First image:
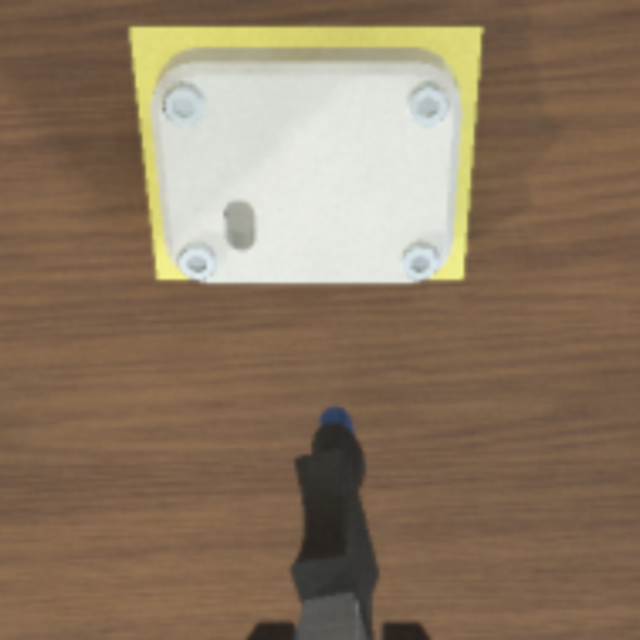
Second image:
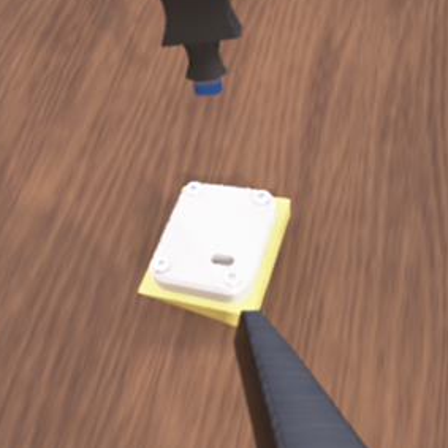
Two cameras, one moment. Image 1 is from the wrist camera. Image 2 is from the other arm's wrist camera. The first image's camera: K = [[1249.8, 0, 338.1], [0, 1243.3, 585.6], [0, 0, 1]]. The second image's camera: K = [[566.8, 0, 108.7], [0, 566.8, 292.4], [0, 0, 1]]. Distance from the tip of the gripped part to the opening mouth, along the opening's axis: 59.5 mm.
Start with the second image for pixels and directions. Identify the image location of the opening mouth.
(222, 259)
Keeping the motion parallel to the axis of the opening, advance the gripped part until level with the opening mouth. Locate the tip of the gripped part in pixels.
(228, 224)
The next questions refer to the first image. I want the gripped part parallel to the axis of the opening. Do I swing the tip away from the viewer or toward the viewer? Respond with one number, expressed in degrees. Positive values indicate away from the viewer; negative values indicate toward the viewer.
0
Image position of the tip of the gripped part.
(338, 430)
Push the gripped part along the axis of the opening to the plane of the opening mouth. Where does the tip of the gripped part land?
(338, 210)
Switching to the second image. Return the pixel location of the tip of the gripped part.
(208, 91)
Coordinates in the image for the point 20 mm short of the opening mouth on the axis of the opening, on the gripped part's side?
(216, 224)
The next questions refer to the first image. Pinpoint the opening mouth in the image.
(240, 225)
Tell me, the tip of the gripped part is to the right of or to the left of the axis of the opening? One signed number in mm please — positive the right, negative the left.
15.7
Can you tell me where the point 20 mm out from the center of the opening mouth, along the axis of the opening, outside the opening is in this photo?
(232, 288)
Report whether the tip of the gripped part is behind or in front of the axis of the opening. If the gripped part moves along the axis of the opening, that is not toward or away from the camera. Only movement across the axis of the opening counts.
in front
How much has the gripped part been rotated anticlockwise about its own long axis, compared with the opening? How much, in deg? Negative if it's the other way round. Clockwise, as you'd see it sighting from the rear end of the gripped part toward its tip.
12
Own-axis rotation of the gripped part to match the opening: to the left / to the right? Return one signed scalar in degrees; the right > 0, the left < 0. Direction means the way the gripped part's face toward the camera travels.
12
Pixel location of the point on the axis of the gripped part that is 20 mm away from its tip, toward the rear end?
(338, 534)
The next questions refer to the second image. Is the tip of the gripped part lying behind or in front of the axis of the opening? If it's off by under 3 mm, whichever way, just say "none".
behind
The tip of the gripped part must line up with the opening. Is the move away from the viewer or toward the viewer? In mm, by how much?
15.7 mm toward
